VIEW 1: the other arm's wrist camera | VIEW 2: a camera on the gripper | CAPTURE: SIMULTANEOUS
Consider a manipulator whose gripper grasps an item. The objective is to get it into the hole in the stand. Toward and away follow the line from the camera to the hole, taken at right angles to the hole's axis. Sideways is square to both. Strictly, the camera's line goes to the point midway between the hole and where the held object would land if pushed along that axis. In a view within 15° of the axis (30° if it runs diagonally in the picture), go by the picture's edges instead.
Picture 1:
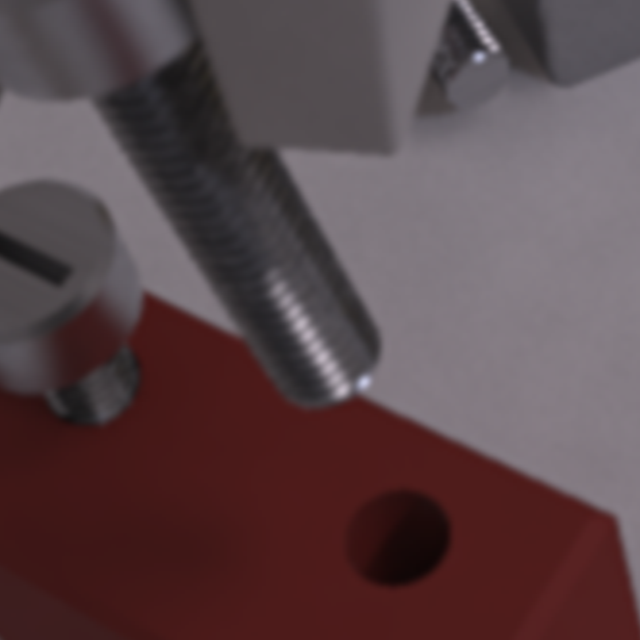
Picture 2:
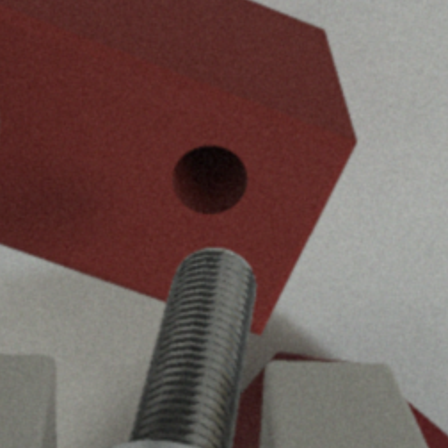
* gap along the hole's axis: 24 mm

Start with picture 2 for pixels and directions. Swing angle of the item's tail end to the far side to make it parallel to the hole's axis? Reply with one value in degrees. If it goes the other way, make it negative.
+1
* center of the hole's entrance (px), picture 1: [397, 537]
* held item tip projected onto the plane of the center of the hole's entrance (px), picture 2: [210, 174]
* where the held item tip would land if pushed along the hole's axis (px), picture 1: [400, 529]
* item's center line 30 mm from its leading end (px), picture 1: [149, 64]
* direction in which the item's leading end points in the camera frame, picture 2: [0.12, -0.45, 0.89]

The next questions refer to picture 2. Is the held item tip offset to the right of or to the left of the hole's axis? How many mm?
0 mm
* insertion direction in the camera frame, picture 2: [-0.01, -0.46, 0.89]
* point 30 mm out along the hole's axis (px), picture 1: [305, 322]

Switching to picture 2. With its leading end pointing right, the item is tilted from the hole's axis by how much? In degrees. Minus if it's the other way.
+7

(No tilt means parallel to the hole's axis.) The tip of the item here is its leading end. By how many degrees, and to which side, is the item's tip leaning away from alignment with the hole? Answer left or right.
7 degrees, right

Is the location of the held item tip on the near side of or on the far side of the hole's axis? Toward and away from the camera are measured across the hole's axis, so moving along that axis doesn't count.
near side

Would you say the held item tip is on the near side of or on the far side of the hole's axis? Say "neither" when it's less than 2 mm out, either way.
neither
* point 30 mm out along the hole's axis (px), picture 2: [215, 320]
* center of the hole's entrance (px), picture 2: [209, 180]
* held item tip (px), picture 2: [215, 282]
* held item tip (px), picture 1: [328, 360]
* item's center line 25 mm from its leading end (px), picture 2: [181, 438]

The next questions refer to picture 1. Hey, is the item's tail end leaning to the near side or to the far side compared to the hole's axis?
far side
